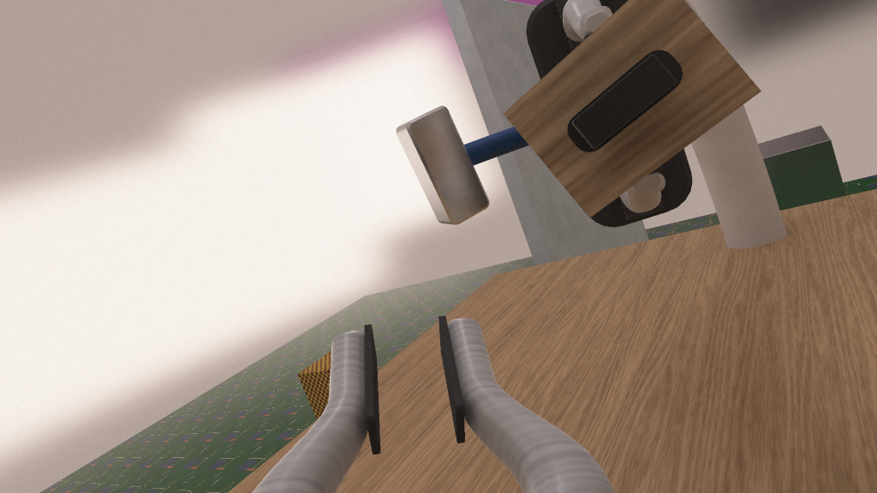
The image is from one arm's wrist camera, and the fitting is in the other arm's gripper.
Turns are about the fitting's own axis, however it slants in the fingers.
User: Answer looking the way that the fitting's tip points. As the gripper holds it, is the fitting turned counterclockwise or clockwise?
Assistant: clockwise
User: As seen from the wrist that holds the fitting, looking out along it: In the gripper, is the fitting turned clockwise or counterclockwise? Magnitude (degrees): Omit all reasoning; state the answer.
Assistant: clockwise, 20°
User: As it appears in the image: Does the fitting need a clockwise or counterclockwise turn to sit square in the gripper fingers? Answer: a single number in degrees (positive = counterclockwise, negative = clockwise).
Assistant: -20
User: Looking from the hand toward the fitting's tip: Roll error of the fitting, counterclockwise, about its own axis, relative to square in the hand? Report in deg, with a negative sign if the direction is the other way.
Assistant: -20
